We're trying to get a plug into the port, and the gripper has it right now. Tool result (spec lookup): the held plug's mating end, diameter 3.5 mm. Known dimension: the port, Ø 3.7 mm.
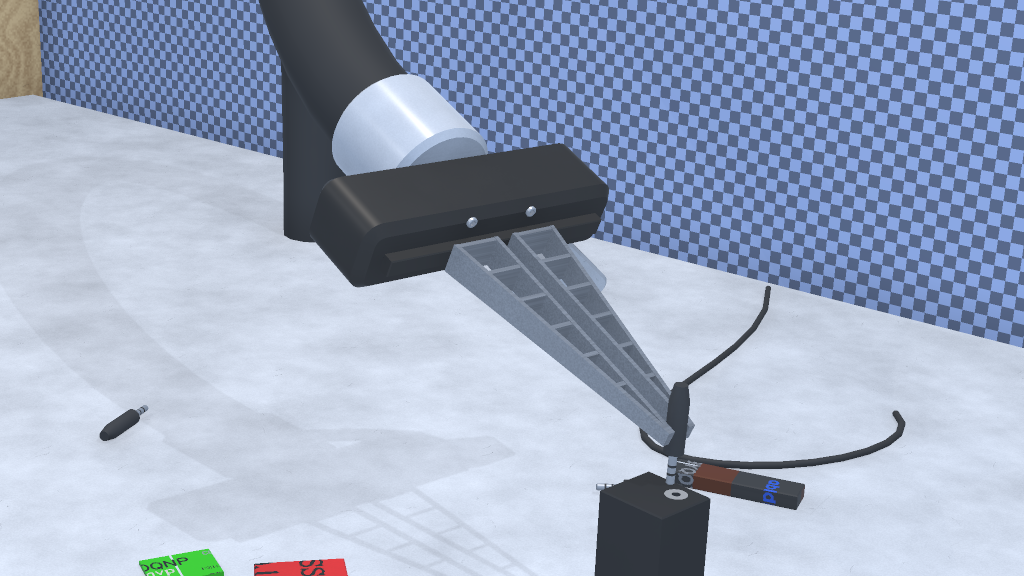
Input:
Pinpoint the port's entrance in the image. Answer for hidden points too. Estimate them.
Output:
(676, 494)
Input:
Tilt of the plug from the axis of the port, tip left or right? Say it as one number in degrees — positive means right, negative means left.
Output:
-2
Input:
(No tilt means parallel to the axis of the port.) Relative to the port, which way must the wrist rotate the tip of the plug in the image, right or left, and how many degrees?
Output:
Right, 2 degrees
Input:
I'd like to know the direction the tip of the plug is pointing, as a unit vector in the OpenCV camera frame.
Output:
[-0.07, 0.94, 0.33]
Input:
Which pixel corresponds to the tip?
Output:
(669, 483)
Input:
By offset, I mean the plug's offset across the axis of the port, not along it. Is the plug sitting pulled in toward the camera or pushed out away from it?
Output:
Pushed out away from the camera, 9.2 mm.
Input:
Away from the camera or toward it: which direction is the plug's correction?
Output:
Toward the camera.
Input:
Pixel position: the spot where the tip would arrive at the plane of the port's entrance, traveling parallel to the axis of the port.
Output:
(669, 484)
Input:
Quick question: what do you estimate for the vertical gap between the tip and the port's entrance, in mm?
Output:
0.2 mm
